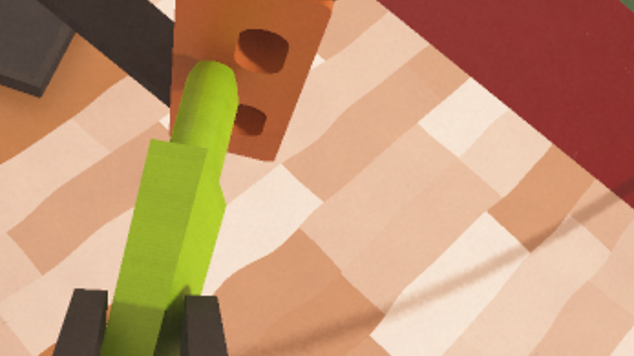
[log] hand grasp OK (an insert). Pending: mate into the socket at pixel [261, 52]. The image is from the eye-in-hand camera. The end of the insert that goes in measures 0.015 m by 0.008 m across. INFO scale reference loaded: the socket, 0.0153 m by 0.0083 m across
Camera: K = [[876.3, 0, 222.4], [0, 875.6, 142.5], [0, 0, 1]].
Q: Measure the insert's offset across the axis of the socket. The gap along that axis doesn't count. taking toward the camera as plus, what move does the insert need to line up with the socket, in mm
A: +10.0 mm
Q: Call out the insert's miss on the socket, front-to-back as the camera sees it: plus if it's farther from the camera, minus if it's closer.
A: +10.0 mm
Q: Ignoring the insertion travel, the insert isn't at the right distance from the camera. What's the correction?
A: Bring it closer to the camera.
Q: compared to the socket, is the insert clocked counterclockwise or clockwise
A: counterclockwise
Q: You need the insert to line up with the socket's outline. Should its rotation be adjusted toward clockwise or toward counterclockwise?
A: It should be adjusted toward clockwise.
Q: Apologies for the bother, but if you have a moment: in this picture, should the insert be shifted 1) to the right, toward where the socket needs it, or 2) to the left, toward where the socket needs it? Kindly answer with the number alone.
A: 1
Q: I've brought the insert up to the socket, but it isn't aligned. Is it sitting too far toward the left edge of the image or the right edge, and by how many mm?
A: The left edge, 6.1 mm
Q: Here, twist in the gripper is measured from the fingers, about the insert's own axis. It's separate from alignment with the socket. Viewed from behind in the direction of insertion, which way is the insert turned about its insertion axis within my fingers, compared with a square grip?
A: Anticlockwise
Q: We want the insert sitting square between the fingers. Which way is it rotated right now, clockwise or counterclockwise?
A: Right now it's rotated counterclockwise, by 12°.
